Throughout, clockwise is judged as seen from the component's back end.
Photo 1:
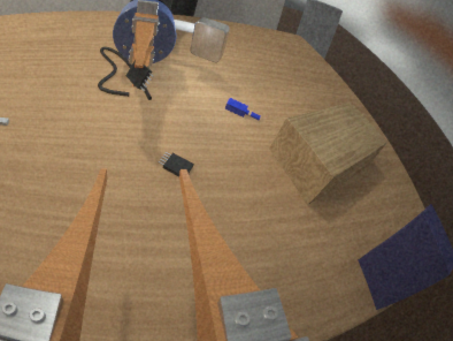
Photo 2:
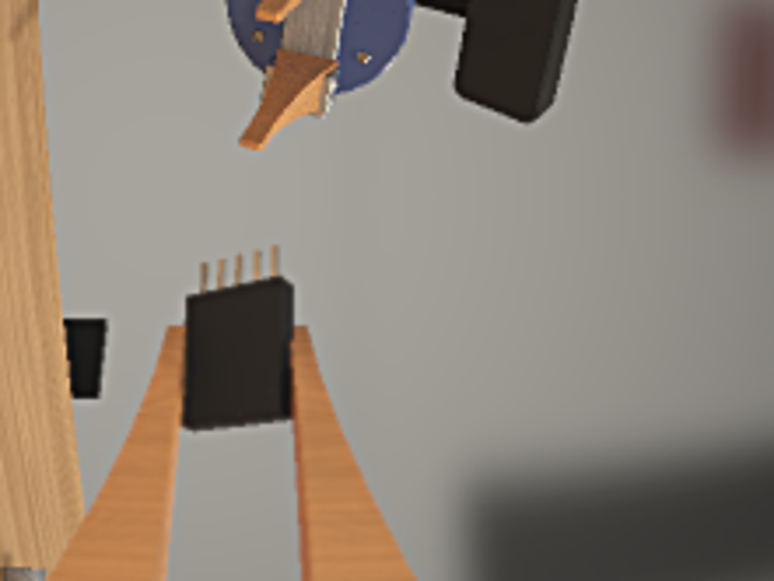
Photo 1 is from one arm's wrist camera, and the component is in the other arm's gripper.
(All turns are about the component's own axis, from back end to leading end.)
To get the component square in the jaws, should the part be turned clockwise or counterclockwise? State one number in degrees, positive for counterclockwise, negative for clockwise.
-29.7
